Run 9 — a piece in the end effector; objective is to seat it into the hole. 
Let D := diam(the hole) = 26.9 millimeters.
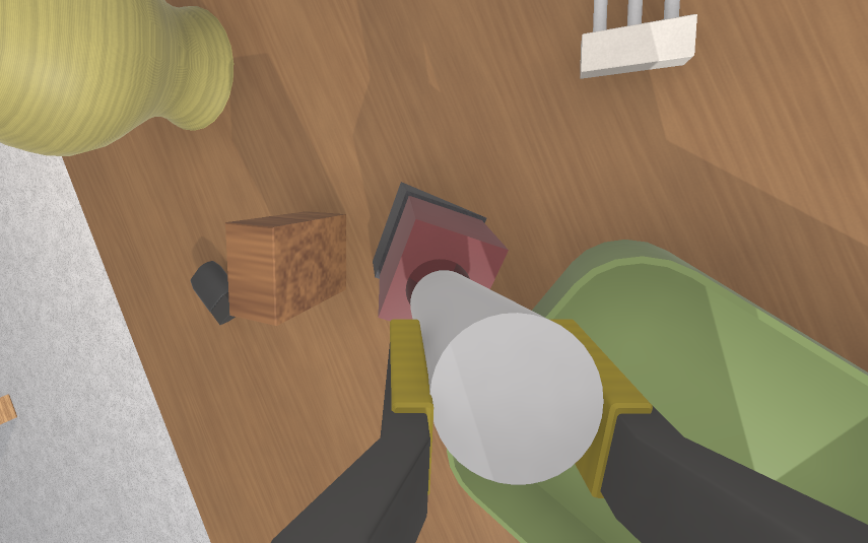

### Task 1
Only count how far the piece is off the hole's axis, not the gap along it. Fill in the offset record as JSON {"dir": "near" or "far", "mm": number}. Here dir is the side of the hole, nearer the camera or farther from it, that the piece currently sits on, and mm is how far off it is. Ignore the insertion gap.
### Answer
{"dir": "far", "mm": 1}
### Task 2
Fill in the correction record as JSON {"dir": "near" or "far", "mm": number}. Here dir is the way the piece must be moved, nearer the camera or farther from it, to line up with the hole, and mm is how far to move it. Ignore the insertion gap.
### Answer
{"dir": "near", "mm": 1}
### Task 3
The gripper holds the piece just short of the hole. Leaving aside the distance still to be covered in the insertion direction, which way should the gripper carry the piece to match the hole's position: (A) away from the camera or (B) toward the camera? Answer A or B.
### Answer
B
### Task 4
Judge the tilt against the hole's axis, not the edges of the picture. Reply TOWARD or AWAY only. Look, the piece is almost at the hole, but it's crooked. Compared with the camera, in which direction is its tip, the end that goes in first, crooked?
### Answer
AWAY
